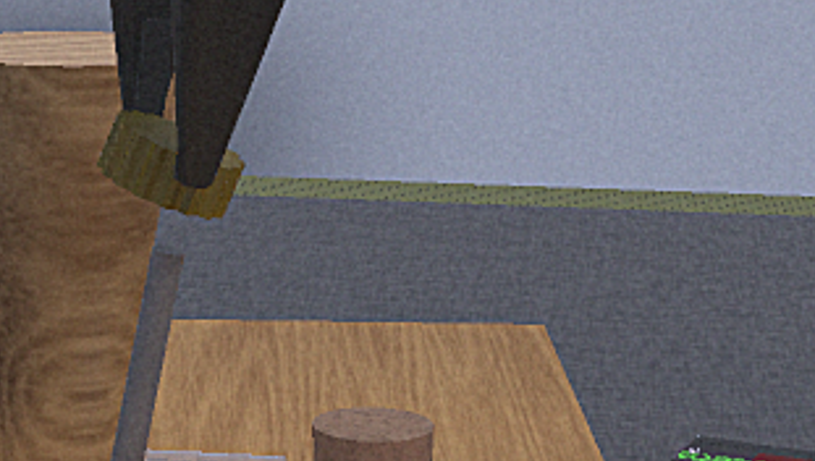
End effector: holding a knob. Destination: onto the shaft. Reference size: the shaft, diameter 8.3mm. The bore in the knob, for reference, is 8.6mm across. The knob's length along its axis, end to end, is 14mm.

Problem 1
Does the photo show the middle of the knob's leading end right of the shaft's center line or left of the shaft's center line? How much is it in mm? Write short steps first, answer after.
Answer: Leading end at (160, 189), shaft at (168, 249)
Gap along the axis ≈ 15.0 mm
Pushed straight on, it lands at (149, 247)
Its miss has a component of 19.2 px left
Scale that way ≈ 4.04 px/mm
Offset = 19.2 / 4.04 = 4.8 mm
Answer: Left, 4.8 mm
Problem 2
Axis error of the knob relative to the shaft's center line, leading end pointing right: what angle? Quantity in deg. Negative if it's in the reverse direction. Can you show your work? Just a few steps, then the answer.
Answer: Leading end at (160, 189)
10 mm back along its center line: (176, 152)
If it were straight, that would be at (168, 150)
The difference has a component of 7.8 px right
At about 4.07 px/mm, that's 7.8 / 4.07 = 1.9 mm
Its back end leans asin(1.9 / 10) = 11° that way, so its leading end points left
Answer: -11
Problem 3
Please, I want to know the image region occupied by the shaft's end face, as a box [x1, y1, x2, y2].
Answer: [152, 244, 185, 255]
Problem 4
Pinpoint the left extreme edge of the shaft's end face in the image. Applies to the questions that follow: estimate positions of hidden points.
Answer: (152, 246)
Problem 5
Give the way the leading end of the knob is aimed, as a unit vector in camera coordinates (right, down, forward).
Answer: [-0.37, 0.92, 0.12]
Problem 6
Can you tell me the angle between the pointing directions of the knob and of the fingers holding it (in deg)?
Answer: 15°
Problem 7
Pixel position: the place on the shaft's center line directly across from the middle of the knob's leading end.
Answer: (180, 191)
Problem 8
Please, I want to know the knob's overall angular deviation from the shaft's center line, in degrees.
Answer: 11°
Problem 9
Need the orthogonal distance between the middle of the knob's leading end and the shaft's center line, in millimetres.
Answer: 4.9 mm
